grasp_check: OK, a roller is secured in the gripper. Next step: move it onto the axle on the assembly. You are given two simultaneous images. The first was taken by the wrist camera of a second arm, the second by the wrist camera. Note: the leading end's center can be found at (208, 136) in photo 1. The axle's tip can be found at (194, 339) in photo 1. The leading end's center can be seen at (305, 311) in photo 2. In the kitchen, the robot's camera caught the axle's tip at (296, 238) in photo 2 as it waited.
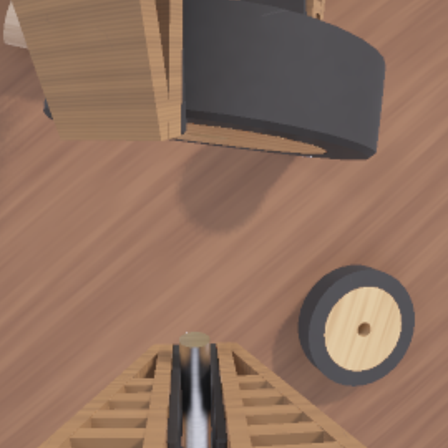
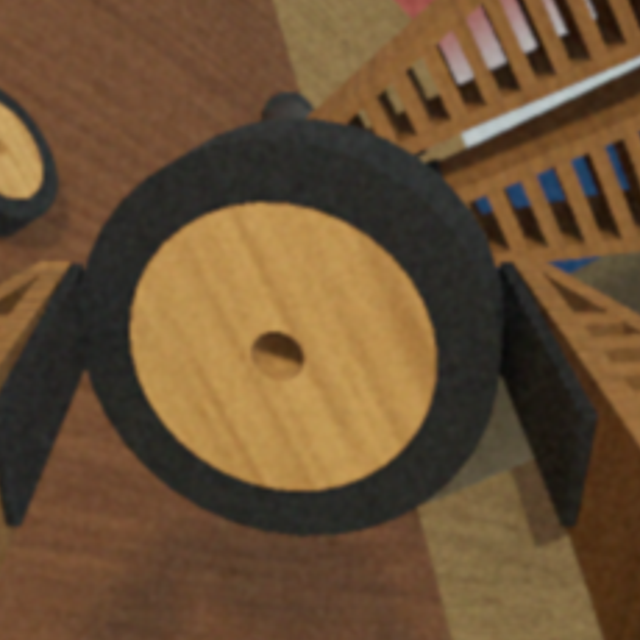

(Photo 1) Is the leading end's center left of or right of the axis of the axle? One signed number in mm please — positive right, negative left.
3
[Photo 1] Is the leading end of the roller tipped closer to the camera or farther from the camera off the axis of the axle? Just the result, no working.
Closer
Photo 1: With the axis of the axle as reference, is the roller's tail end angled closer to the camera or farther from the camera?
Farther
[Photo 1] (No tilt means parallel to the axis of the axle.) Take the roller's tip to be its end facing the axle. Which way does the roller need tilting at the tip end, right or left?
Right
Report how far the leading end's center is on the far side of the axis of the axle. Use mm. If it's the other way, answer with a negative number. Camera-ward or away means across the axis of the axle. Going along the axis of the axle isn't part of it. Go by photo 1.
-2
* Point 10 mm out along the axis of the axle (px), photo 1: (193, 287)
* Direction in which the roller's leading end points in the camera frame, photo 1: [-0.12, 0.97, 0.21]
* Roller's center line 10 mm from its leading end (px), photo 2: (284, 344)
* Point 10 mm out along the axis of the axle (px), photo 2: (298, 262)
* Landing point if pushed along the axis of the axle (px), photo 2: (298, 217)
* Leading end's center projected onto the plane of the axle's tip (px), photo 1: (212, 344)
